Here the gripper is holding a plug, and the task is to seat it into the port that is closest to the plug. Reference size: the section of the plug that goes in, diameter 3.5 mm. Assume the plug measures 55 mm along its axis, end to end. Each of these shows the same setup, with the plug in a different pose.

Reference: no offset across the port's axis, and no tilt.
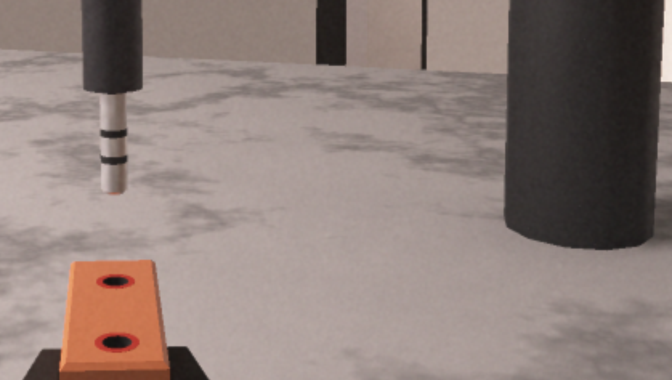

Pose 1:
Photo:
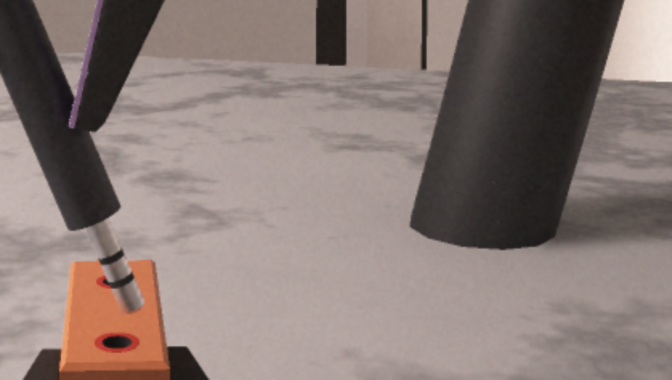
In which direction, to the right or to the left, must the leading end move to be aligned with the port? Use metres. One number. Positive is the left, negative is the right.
0.0024
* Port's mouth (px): [116, 342]

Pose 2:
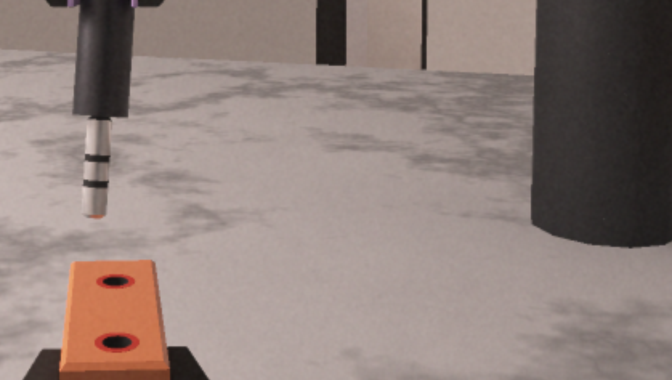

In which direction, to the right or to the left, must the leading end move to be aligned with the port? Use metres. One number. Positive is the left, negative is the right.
-0.0029
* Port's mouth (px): [116, 342]

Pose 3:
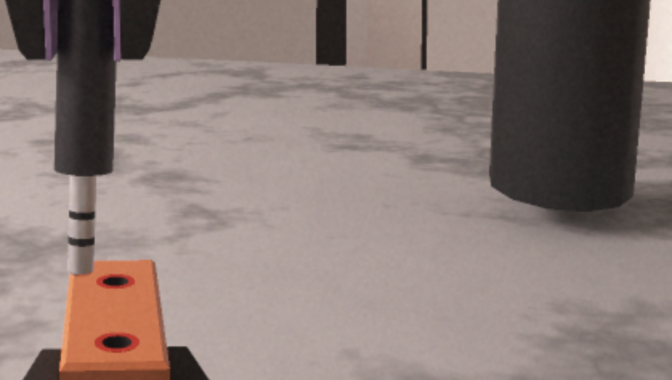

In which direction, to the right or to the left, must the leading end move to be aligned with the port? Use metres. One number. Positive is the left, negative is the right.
-0.0047
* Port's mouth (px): [116, 342]

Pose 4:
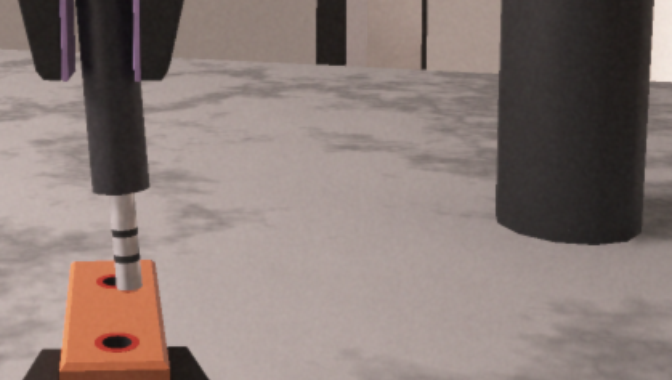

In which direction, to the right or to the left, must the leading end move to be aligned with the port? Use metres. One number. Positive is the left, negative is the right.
0.0019
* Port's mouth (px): [116, 342]

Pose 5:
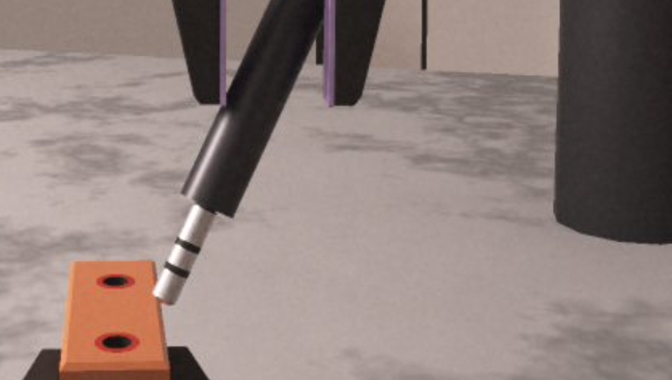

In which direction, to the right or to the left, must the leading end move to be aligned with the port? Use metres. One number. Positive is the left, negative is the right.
0.0061
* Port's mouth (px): [116, 342]

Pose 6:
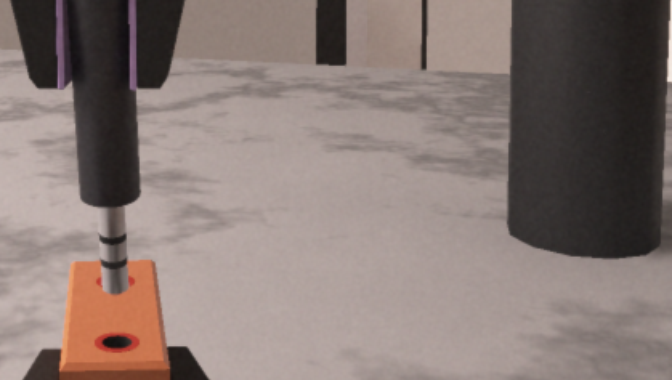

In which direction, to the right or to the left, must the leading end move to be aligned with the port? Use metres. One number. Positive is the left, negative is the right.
0.0000
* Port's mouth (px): [116, 342]

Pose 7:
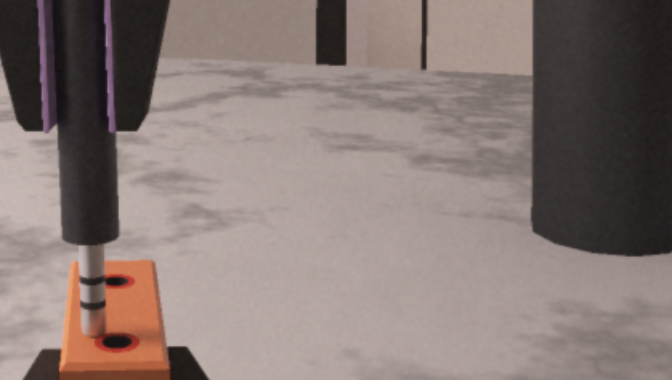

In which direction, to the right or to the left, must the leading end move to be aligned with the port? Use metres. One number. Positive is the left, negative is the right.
-0.0030
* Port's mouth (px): [116, 342]
